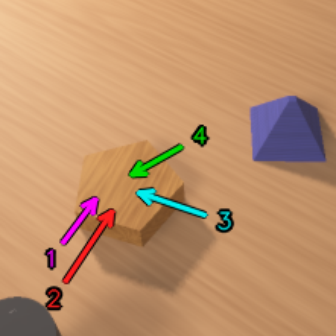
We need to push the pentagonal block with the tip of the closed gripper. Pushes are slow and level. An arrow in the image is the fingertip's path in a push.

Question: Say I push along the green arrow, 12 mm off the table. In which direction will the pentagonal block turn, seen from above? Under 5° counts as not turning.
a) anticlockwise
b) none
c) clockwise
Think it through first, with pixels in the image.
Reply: The push goes from [180, 147] to [132, 174].
In the image, it goes mostly left.
The center of mass is at [127, 191].
The push's line passes above the center of mass.
Pushing left, above the center of mass, turns it counterclockwise.
Answer: a
